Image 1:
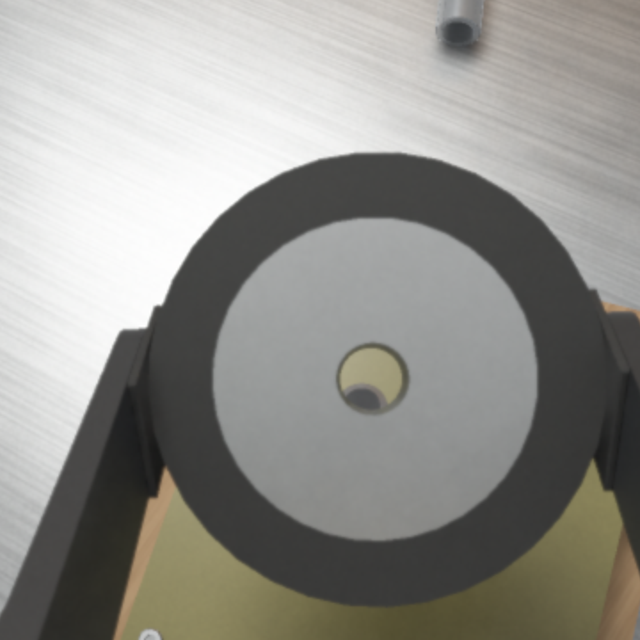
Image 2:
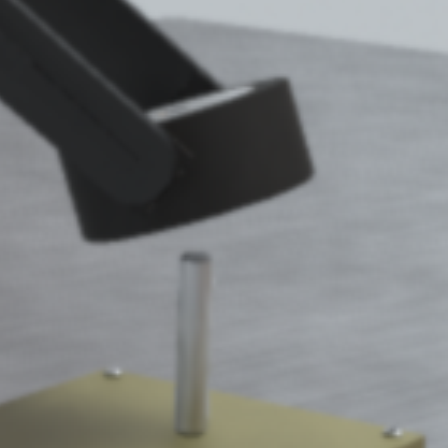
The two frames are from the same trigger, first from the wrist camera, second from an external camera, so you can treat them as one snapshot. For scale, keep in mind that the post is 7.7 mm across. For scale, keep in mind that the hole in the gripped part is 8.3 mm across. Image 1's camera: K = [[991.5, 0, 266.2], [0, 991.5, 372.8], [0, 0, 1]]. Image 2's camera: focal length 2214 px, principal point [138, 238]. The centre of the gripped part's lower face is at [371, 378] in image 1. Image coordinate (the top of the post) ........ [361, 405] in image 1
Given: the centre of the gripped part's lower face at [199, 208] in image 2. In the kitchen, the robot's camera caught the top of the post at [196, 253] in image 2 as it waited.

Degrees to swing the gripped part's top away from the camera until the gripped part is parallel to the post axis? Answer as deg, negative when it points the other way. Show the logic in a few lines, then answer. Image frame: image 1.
Bottom at [371, 378]
20 mm back along its center line: [372, 379]
If it were straight, that would be at [369, 324]
The difference has a component of 51.4 px toward the camera
At about 8.08 px/mm, that's 51.4 / 8.08 = 6.4 mm
Its top leans asin(6.4 / 20) = 19° that way, so its bottom points away from the camera
Answer: 19

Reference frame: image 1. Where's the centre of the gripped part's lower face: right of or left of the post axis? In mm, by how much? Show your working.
Bottom at [371, 378], post at [361, 405]
Gap along the axis ≈ 10.3 mm
Pushed straight on, it lands at [371, 401]
Its miss has a component of 10.4 px right
Scale that way ≈ 6.9 px/mm
Offset = 10.4 / 6.9 = 1.5 mm
Answer: Right, 1.5 mm

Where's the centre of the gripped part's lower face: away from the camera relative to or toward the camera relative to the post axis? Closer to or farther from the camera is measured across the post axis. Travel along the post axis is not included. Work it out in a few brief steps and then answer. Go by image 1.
Image 1: bottom at [371, 378], post at [361, 405]
Image 2: bottom at [199, 208], post at [196, 253]
Let g be the gap along the axis, d the offset away from image 1's camera, and s the offset to the right in image 1
s ≈ 1.5 mm
In image 1 it looks 3.6 mm out along the axis: 0.29 g + 0.96 d - 0.02 s = 3.6
In image 2 it looks 9.8 mm out along the axis: 0.98 g - 0.05 d - 0.2 s = 9.8
Solving: g = 10.3 mm, d = 0.7 mm
Answer: Away
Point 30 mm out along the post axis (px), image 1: [356, 331]
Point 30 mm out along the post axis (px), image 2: [201, 116]
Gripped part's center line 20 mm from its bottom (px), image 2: [173, 119]
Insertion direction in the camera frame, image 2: [-0.03, 0.98, 0.20]
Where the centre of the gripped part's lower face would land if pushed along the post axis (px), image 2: [198, 255]

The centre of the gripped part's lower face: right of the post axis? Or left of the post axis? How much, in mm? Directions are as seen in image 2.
Right, 0.3 mm
